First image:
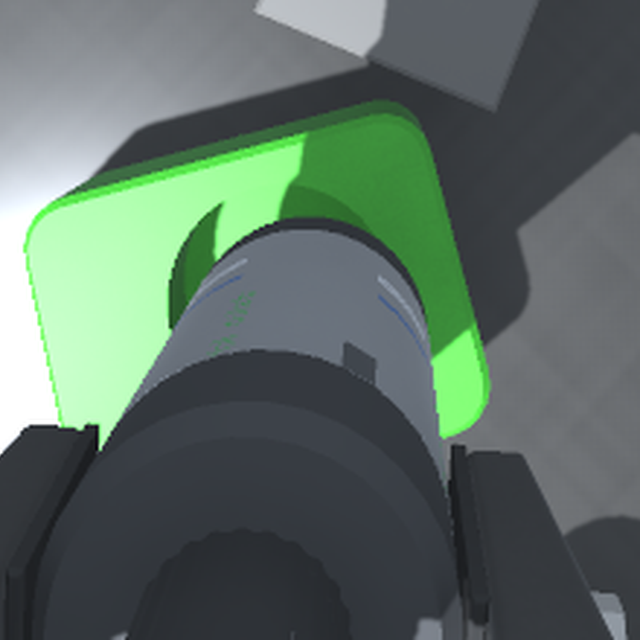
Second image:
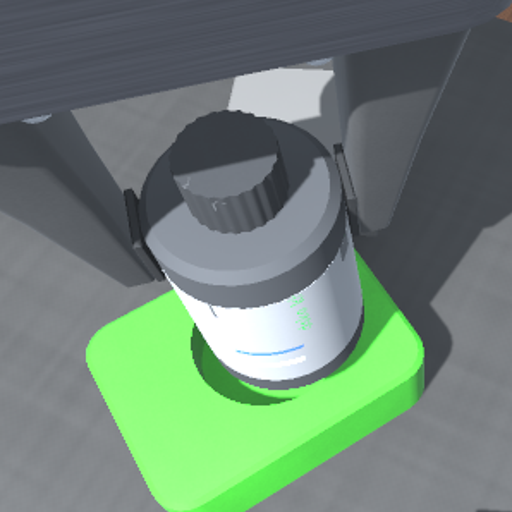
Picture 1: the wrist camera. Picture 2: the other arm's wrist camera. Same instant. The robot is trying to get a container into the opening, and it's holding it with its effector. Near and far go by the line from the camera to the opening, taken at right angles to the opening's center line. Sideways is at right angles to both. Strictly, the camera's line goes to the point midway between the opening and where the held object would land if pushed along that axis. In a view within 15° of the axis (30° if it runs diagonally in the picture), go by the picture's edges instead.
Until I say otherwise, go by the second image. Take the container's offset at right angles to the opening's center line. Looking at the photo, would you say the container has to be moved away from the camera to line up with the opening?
Yes

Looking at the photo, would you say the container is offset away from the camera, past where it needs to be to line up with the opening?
No

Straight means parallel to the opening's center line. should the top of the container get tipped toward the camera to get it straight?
no

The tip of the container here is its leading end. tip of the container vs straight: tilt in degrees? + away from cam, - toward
+2°

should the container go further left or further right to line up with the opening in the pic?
further left
